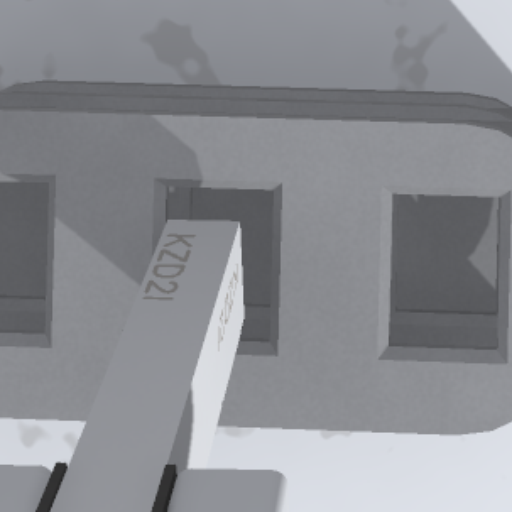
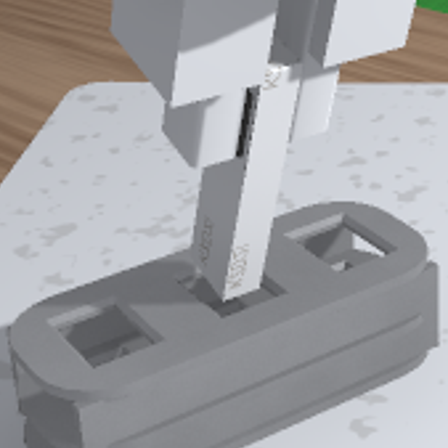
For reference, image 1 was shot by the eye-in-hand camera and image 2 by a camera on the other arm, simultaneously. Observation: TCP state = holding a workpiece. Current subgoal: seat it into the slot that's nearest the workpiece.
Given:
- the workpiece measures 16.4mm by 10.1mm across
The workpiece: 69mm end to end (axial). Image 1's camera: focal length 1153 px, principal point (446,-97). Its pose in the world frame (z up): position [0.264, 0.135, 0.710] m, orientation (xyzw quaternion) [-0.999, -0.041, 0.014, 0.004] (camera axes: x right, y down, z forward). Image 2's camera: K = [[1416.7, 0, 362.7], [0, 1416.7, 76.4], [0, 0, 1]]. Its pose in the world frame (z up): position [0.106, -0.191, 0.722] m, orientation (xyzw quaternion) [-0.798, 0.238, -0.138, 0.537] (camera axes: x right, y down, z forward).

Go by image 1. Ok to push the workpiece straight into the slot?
Not yet. Tilt the workpiece's back end 19° up in the image, pivoting on its tip. Then slide it straight in.

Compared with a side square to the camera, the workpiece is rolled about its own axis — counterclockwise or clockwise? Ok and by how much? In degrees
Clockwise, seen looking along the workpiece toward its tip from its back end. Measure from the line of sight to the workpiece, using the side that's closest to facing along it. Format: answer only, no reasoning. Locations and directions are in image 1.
18° counterclockwise
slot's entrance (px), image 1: (215,267)
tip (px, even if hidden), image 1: (207,268)
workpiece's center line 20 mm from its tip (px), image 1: (175,367)
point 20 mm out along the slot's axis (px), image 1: (179,315)
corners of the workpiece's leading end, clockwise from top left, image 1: (171,220), (237,221), (241,314), (178,313)
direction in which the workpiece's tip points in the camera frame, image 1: [0.00, -0.32, 0.95]
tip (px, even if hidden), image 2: (224,273)
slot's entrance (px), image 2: (228,283)
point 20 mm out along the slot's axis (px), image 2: (222,210)
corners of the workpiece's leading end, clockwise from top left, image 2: (192,257), (224,246), (256,289), (223,300)
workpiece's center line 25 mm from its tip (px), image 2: (237,197)
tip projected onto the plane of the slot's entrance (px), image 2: (224,283)
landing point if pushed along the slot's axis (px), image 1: (211,262)

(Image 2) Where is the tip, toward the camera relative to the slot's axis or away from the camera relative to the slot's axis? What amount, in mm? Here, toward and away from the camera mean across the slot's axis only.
0.3 mm away
